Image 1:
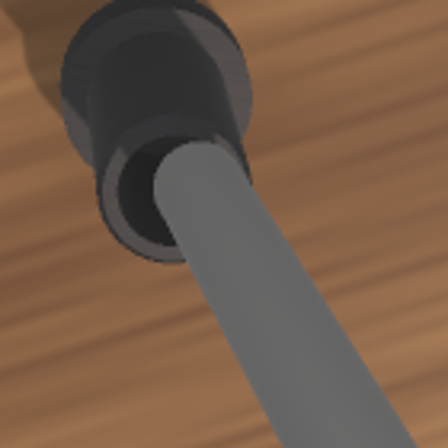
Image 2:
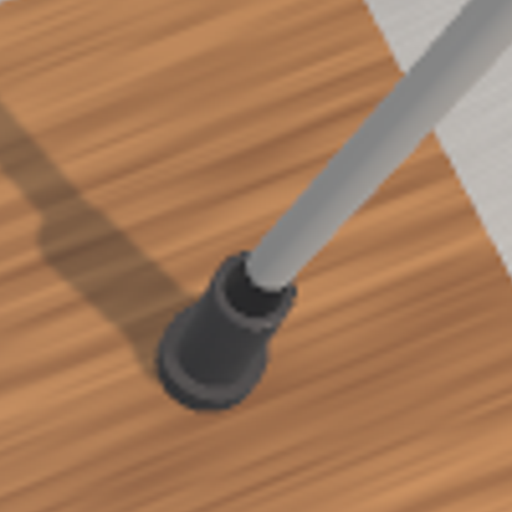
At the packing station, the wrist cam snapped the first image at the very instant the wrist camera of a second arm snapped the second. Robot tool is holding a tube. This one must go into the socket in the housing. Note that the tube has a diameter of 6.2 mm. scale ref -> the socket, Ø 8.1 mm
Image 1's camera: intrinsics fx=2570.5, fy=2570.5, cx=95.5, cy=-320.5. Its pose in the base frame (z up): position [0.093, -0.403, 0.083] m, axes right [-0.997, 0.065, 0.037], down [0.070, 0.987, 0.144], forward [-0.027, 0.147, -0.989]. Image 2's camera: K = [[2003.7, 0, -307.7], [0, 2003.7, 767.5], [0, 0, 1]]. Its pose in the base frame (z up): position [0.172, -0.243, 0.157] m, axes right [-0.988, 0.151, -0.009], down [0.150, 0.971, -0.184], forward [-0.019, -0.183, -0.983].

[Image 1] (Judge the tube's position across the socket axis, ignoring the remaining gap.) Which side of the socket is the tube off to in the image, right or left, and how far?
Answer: Right, 1.6 mm

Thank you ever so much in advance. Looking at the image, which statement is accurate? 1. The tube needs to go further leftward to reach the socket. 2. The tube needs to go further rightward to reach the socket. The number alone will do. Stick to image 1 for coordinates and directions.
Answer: 1

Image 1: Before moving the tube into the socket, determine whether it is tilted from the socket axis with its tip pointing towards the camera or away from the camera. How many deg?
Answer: 2 deg towards

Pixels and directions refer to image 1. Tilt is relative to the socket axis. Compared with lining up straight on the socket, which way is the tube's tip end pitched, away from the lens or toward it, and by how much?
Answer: Toward the lens, 2°

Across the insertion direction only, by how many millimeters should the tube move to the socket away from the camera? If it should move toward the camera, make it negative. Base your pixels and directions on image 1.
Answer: +1.1 mm

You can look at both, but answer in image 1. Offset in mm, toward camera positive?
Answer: 1.1 mm

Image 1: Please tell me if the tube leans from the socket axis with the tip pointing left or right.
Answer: left

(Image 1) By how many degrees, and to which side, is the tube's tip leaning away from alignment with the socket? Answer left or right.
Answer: 7 degrees, left
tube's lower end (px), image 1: (197, 185)
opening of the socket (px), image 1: (175, 191)
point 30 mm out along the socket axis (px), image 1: (209, 366)
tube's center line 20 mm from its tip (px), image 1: (261, 295)
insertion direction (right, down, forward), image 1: [-0.04, -0.14, 0.99]
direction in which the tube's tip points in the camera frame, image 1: [-0.16, -0.15, 0.98]
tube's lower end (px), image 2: (269, 267)
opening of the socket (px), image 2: (254, 288)
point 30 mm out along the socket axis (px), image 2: (323, 179)
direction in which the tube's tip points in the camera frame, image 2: [-0.11, 0.19, 0.98]
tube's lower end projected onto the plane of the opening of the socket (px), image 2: (263, 277)
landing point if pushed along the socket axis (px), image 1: (194, 171)

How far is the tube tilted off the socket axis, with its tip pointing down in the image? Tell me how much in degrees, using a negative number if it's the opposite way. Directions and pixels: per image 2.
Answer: 0
